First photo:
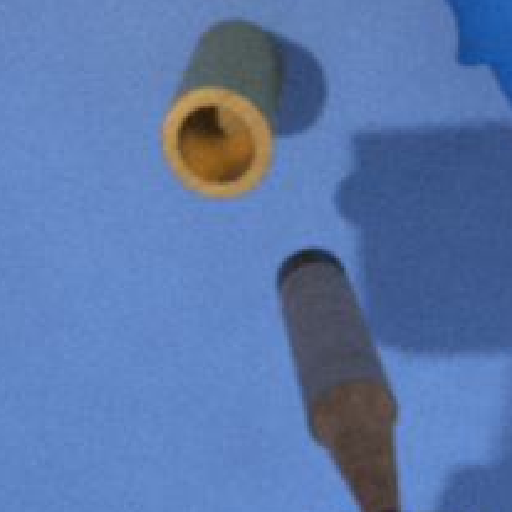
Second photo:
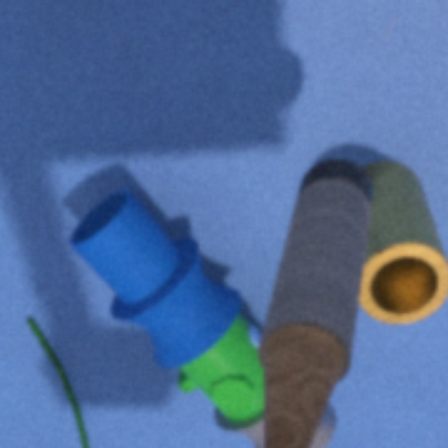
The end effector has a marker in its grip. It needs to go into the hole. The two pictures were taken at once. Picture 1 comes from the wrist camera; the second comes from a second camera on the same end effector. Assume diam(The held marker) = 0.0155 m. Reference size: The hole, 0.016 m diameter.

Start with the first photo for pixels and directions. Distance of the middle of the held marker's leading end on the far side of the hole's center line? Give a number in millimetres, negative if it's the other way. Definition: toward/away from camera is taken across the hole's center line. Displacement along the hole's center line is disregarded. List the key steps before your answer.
The first photo: leading end at (310, 279), hole at (216, 145)
The second photo: leading end at (336, 190), hole at (404, 286)
Let g be the gap along the axis, d the offset away from the first photo's camera, and s the offset to the right in the first photo
s ≈ 23.7 mm
In the first photo it looks 19.0 mm out along the axis: 0.4 g + 0.9 d - 0.15 s = 19.0
In the second photo it looks -23.0 mm out along the axis: 0.55 g - 0.71 d - 0.44 s = -23.0
Solving: g = 6.0 mm, d = 22.4 mm
Final answer: 22.4

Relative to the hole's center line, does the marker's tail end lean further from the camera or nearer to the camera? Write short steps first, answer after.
Leading end at (310, 279)
50 mm back along its center line: (350, 407)
If it were straight, that would be at (300, 430)
The difference has a component of 27.5 px nearer to the camera
At about 4.47 px/mm, that's 27.5 / 4.47 = 6.2 mm
Its tail end leans asin(6.2 / 50) = 7° that way, so its leading end points further from the camera
Final answer: Nearer

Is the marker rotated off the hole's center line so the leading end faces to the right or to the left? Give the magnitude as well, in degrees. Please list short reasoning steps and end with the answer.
Leading end at (310, 279)
50 mm back along its center line: (350, 407)
If it were straight, that would be at (300, 430)
The difference has a component of 43.2 px to the right
At about 5.8 px/mm, that's 43.2 / 5.8 = 7.4 mm
Its tail end leans asin(7.4 / 50) = 9° that way, so its leading end points to the left
Final answer: 9° left

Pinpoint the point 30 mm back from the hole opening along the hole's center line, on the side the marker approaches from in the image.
(195, 216)

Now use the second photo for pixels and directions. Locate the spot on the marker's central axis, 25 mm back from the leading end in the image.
(322, 260)

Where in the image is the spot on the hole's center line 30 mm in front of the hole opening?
(424, 363)

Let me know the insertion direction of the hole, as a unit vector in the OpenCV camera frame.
[0.03, -0.66, 0.75]

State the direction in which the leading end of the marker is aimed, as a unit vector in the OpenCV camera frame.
[0.20, -0.71, 0.68]

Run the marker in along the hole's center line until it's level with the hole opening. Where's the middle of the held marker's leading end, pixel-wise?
(334, 178)

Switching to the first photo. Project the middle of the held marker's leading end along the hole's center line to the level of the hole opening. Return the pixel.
(311, 265)

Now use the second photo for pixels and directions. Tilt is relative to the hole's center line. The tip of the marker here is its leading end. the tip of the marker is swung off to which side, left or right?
right
